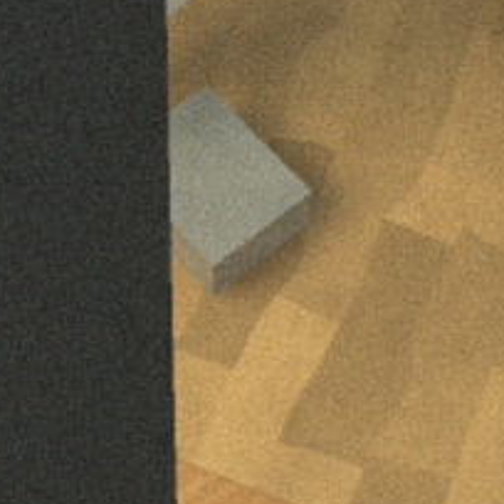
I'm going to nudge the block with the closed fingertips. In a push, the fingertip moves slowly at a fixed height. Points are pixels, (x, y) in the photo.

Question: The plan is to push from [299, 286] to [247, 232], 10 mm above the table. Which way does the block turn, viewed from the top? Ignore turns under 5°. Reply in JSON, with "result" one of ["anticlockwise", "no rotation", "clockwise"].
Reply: {"result": "no rotation"}
